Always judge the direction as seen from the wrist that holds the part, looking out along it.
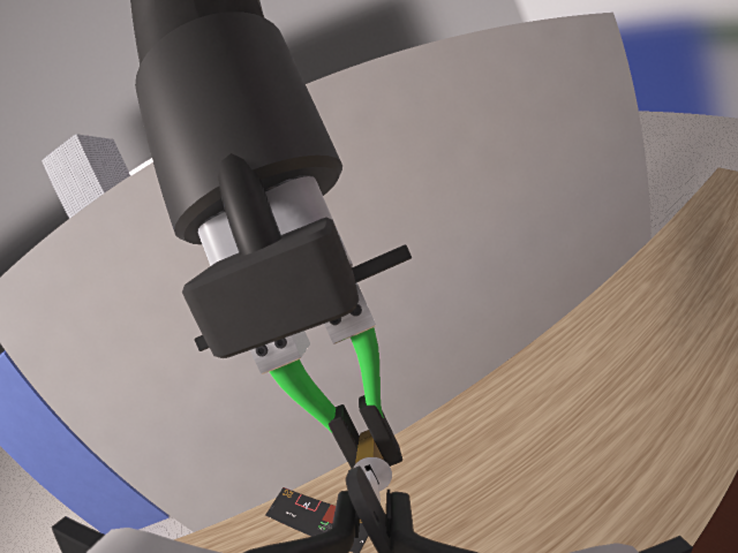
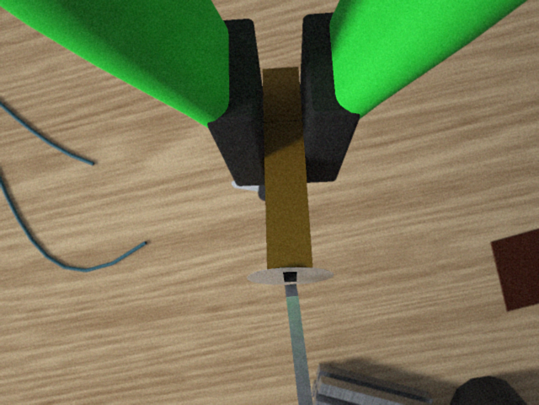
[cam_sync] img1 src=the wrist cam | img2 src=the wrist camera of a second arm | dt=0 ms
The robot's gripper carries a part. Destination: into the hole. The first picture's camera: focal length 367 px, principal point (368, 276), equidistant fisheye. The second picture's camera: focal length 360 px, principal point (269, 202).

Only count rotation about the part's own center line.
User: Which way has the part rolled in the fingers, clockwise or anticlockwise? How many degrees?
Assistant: anticlockwise, 26°
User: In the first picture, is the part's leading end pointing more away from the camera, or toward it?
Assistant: away
